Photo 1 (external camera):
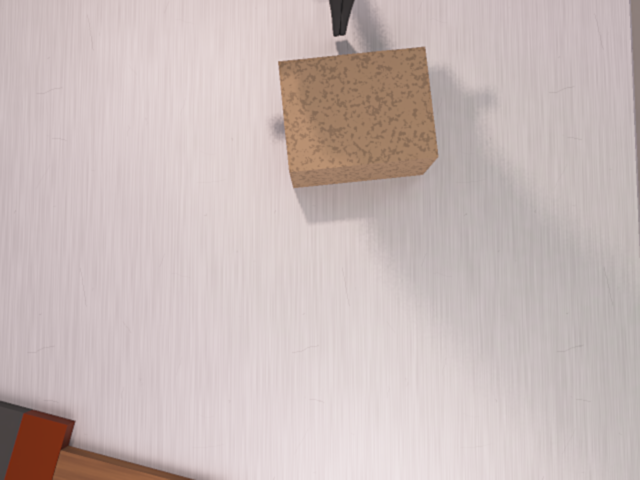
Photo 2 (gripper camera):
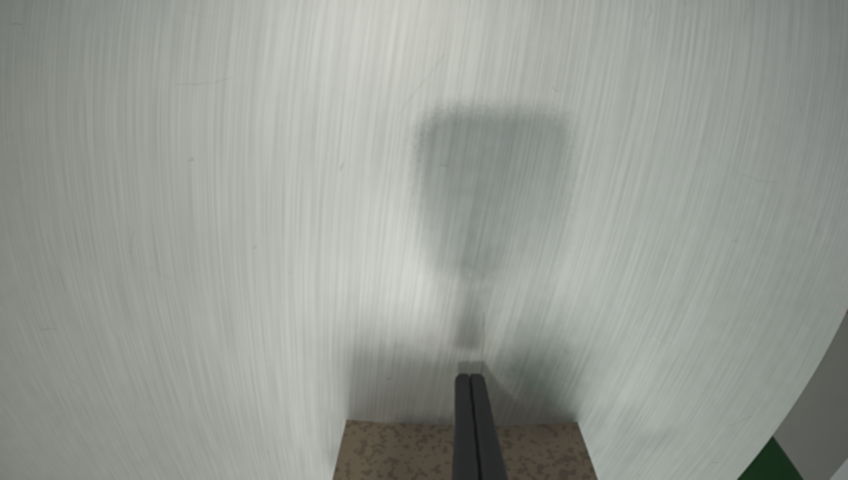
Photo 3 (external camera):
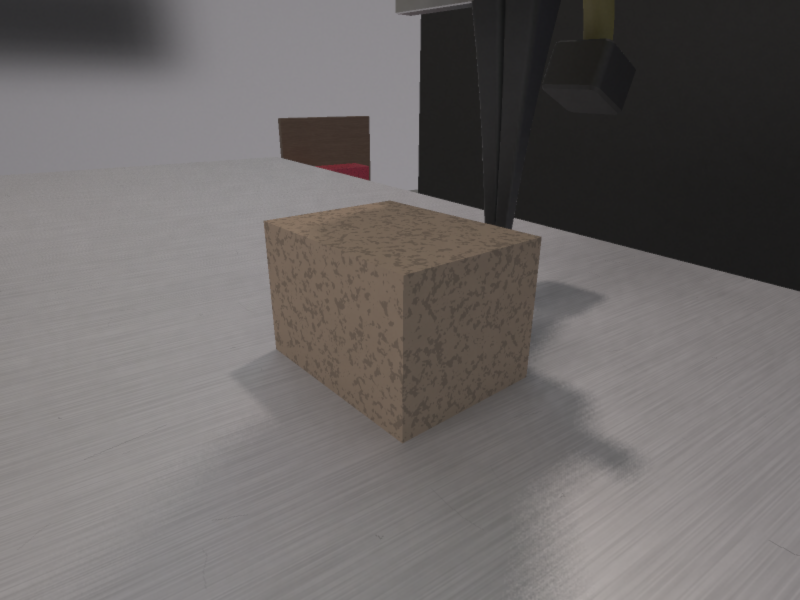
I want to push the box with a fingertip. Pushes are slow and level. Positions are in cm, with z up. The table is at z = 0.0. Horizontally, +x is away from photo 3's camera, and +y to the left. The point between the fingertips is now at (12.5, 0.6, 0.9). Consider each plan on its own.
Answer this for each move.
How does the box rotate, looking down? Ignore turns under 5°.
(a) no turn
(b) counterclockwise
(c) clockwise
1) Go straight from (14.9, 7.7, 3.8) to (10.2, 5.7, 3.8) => a
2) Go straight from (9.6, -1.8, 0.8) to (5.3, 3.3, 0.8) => c
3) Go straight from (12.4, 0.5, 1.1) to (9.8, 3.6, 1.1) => a
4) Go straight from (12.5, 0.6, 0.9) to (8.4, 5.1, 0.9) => a
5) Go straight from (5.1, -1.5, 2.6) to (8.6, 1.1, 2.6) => b
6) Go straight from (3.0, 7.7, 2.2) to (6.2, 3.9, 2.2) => b
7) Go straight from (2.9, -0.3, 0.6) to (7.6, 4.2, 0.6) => a
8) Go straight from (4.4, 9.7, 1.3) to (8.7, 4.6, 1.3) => a
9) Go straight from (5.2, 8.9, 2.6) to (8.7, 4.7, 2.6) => a
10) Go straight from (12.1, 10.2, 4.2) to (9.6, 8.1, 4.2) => b
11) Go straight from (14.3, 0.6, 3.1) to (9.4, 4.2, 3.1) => a
